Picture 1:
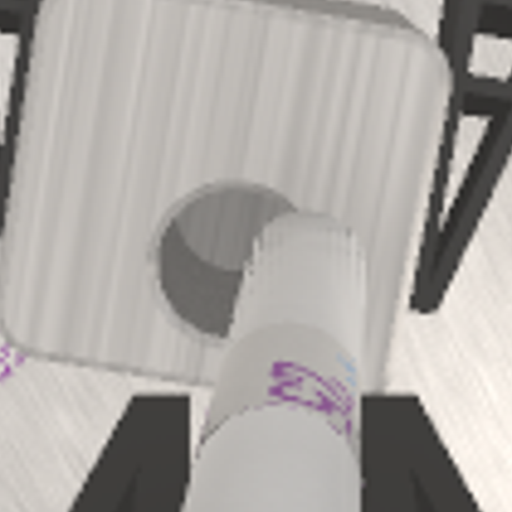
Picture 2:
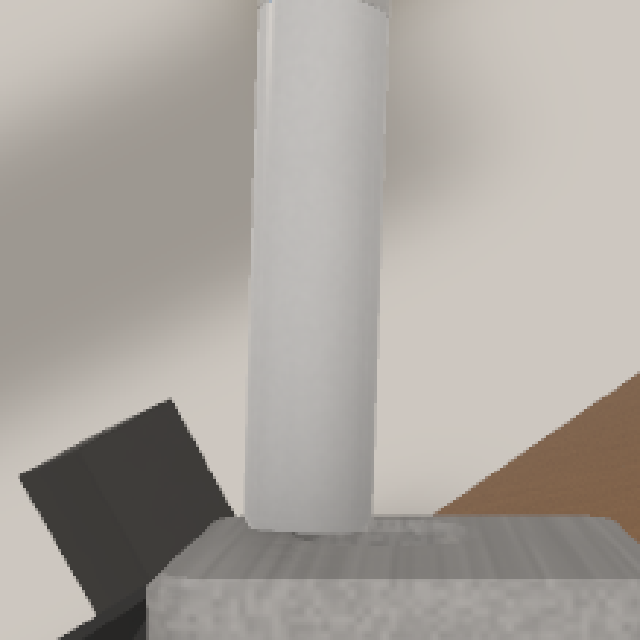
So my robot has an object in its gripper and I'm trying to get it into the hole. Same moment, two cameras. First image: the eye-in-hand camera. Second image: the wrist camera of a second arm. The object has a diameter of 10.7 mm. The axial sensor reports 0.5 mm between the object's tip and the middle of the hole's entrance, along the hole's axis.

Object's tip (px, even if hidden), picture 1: (306, 265)
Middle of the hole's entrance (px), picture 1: (233, 266)
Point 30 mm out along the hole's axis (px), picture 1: (226, 329)
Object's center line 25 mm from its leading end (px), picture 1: (297, 334)
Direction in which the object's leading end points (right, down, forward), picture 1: [0.04, -0.26, 0.97]
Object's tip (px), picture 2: (307, 528)
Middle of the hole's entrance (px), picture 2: (386, 532)
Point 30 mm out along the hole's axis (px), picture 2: (385, 169)
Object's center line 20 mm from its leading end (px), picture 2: (315, 286)
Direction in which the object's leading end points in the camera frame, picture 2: [-0.03, 1.00, 0.03]
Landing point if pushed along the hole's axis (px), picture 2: (307, 534)
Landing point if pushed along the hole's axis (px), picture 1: (306, 264)
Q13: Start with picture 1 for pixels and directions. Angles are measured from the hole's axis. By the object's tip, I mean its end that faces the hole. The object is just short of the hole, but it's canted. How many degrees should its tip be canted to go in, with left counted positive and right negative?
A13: +3°
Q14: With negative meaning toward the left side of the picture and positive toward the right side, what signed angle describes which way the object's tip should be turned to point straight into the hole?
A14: -3°
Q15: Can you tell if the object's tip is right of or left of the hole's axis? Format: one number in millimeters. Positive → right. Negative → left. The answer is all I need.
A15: 7
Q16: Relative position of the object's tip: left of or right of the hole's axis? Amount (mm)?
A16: 7 mm right
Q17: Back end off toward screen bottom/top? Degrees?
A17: Toward screen bottom, 3°
